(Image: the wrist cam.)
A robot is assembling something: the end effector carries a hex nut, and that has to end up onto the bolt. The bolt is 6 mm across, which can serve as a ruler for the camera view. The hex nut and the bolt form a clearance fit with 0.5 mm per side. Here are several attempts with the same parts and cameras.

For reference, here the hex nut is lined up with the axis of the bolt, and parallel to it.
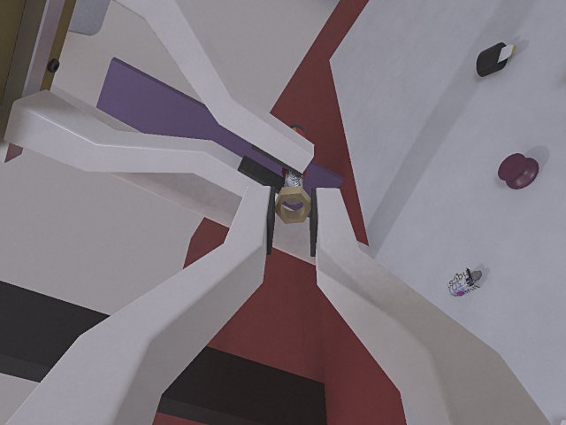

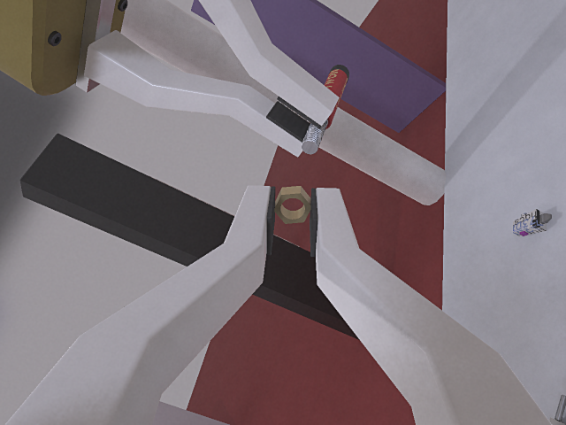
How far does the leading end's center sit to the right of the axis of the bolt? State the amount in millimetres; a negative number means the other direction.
1.5
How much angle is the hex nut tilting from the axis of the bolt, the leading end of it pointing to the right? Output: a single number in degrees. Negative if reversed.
-9
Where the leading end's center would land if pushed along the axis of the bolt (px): x=312, y=150
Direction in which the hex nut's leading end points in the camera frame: [0.04, -0.49, 0.87]

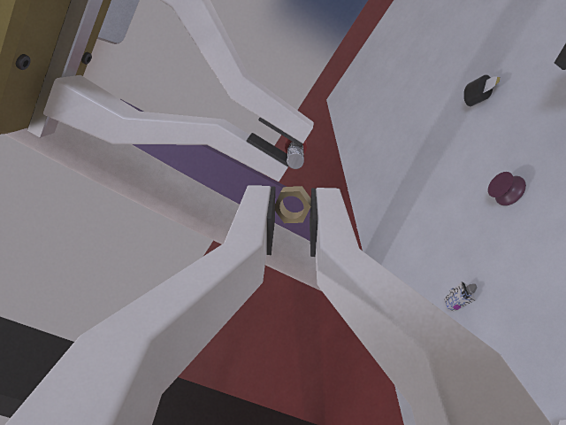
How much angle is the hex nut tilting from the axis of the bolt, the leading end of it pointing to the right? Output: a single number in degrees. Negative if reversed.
8
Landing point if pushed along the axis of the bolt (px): x=295, y=176
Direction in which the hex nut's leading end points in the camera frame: [0.18, -0.35, 0.92]

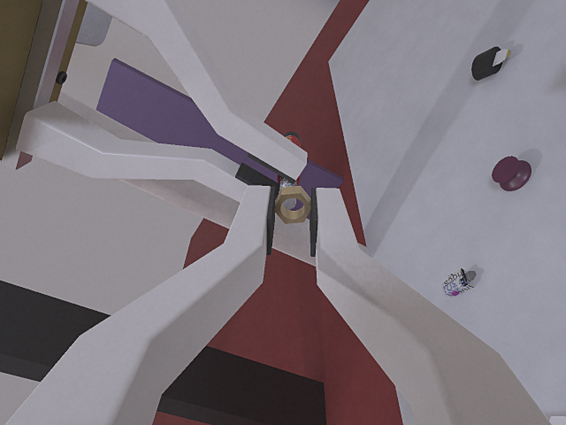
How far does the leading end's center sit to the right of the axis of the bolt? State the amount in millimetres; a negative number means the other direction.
1.8
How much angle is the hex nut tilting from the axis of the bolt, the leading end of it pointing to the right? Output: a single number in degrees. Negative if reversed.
0
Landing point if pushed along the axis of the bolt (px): x=293, y=187
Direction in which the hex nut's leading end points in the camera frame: [0.04, -0.49, 0.87]
